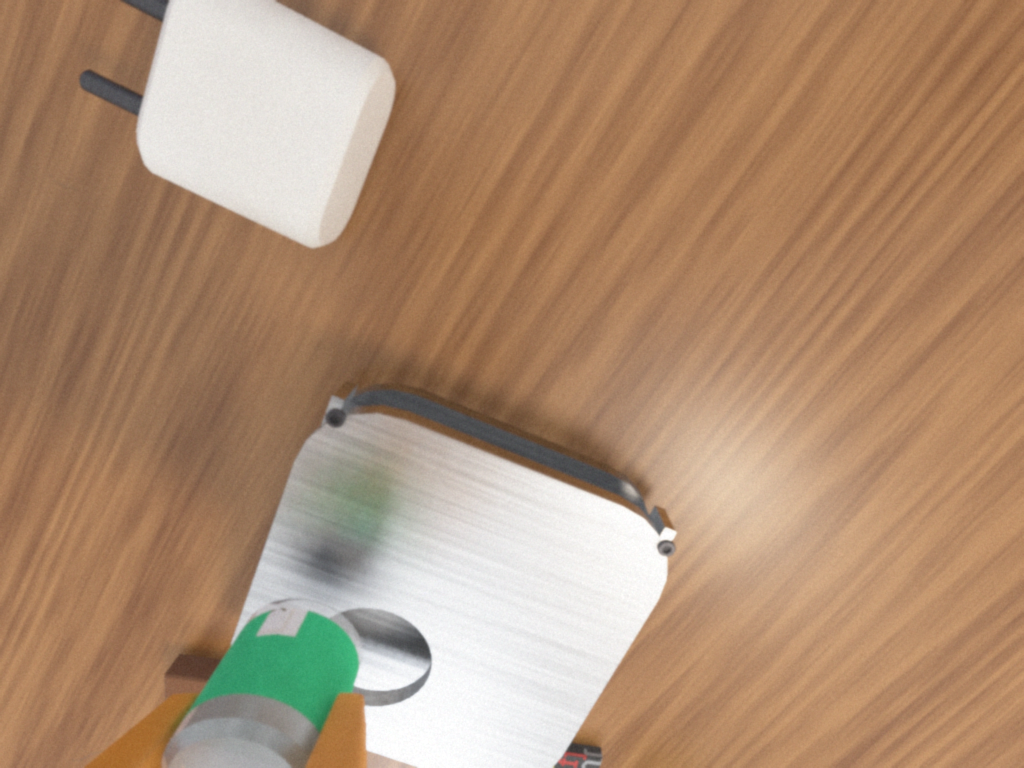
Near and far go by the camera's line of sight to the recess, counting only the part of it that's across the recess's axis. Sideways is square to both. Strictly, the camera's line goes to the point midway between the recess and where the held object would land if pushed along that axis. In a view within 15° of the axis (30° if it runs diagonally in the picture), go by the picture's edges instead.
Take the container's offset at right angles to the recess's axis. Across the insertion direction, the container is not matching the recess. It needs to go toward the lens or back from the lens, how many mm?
Back from the lens, 11 mm.
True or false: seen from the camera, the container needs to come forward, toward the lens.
False
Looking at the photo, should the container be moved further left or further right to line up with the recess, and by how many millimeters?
Further right, 16 mm
